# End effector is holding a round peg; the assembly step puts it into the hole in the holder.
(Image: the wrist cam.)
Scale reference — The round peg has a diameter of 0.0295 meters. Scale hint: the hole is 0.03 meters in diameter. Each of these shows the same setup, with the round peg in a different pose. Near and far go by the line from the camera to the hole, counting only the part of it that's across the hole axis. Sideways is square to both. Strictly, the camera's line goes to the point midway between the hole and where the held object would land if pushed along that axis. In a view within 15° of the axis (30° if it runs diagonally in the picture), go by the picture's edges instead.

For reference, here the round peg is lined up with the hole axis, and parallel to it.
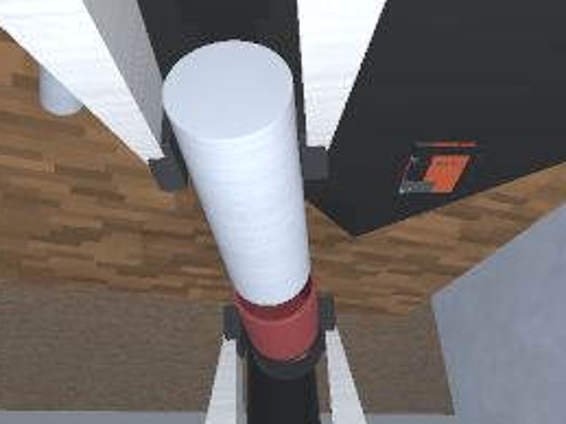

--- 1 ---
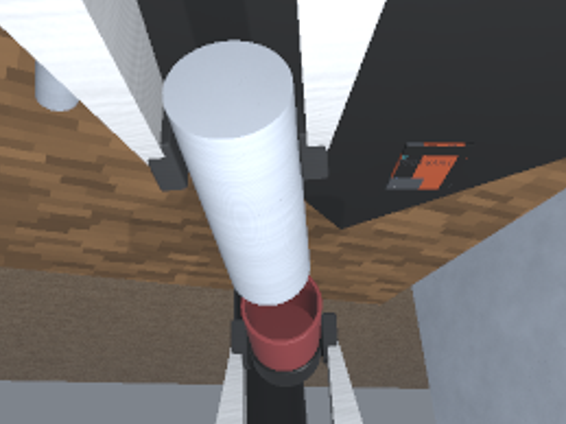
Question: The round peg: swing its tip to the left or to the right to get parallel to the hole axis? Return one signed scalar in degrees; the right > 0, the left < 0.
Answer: -2

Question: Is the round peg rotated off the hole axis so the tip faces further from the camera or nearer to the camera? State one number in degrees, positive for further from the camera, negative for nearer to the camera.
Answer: -3

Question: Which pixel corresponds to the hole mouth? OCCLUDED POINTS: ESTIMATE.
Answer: (281, 303)

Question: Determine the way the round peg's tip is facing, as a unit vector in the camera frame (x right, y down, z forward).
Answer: [0.00, 0.55, 0.84]

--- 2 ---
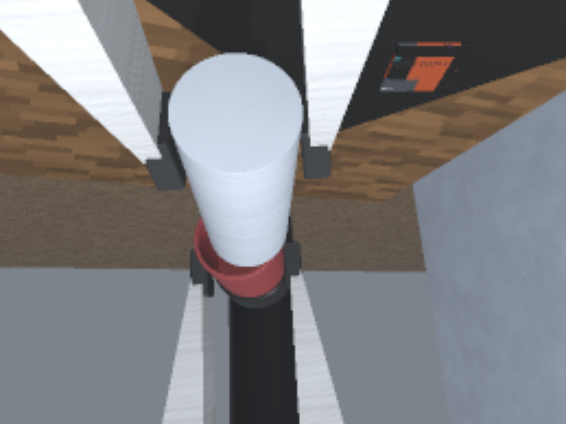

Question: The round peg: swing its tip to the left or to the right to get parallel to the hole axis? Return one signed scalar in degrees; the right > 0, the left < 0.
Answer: 5

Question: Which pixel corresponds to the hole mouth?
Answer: (236, 237)

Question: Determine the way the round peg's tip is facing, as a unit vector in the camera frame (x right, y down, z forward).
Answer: [-0.11, 0.35, 0.93]

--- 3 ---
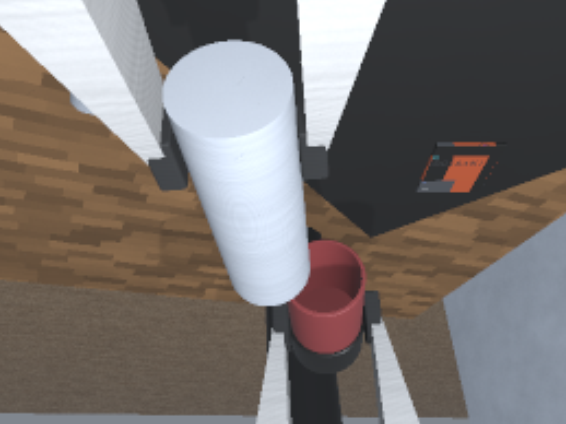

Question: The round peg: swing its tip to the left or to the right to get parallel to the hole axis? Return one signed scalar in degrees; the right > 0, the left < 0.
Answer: 0

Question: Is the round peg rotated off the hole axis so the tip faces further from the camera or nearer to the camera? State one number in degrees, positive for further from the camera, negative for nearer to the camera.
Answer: 0

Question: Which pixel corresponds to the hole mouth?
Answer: (324, 276)

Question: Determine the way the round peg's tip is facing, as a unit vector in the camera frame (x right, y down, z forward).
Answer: [0.00, 0.55, 0.83]

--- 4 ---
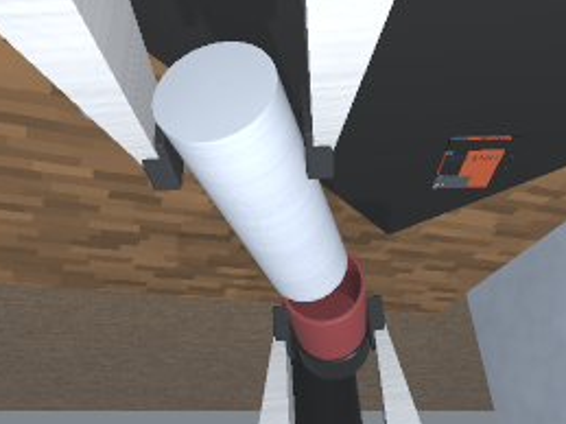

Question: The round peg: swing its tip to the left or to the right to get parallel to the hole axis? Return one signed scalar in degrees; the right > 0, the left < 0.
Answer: -7

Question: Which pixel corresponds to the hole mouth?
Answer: (322, 282)

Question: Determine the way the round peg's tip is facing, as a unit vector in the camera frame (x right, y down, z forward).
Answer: [0.18, 0.53, 0.83]

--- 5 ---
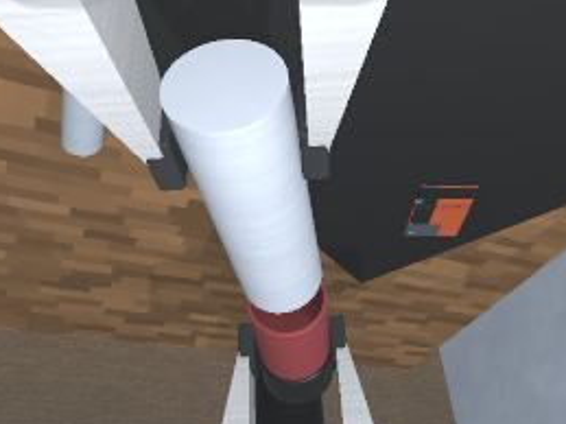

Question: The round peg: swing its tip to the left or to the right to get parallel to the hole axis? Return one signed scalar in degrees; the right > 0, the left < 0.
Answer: -3

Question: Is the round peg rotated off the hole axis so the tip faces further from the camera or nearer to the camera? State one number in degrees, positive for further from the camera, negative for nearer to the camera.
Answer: 3

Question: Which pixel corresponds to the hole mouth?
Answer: (286, 297)

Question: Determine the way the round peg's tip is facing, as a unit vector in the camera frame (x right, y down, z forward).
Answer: [0.06, 0.58, 0.81]
